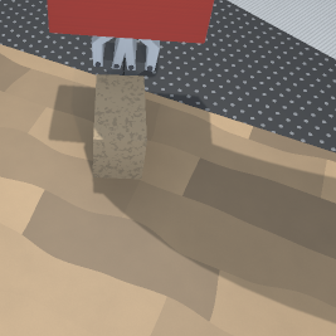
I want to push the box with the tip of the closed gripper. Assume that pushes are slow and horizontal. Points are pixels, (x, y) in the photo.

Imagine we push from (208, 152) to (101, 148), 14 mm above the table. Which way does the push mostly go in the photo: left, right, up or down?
left

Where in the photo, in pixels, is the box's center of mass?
(118, 125)

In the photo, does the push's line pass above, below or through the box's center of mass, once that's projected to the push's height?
Below it

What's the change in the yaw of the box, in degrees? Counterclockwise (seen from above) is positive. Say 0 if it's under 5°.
-56
